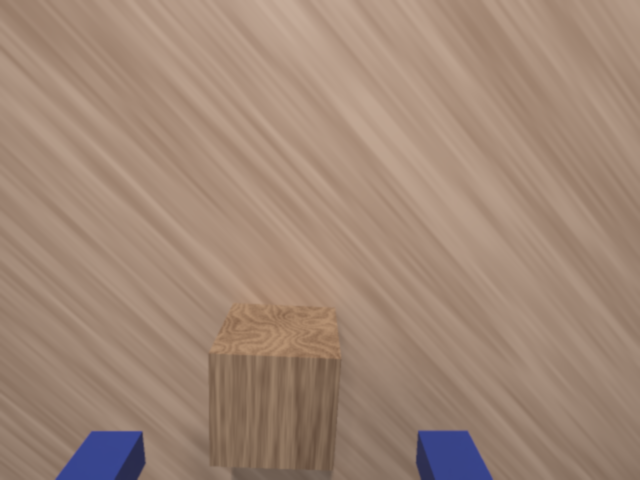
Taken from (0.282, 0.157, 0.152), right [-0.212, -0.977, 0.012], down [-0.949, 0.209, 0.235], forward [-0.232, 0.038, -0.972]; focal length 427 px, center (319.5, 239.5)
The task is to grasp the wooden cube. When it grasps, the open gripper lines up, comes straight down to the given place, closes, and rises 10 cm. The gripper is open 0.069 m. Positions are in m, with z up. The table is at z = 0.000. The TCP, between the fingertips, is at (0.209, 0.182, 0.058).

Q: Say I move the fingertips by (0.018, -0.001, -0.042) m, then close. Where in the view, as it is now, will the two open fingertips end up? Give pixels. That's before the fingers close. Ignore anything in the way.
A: (180, 311) and (382, 312)

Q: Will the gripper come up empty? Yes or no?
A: Yes

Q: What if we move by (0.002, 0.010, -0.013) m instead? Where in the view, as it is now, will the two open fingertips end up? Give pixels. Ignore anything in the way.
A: (128, 414) and (370, 414)

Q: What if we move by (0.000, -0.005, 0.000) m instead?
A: (164, 441) and (435, 440)

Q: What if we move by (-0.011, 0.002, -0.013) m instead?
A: (167, 445) and (403, 445)

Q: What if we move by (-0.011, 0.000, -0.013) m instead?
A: (174, 446) and (412, 446)

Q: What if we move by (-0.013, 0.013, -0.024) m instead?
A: (146, 434) and (364, 434)

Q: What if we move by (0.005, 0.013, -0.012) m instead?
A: (111, 409) and (356, 409)
